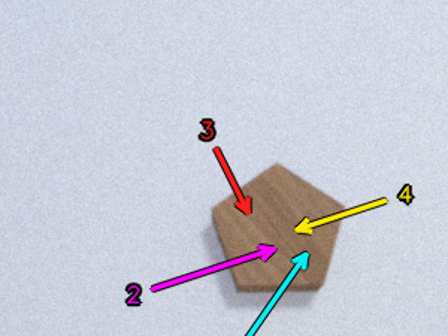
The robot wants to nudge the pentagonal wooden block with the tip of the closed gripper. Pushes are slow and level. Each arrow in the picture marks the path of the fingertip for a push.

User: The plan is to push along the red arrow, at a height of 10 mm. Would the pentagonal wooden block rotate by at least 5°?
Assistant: Yes.
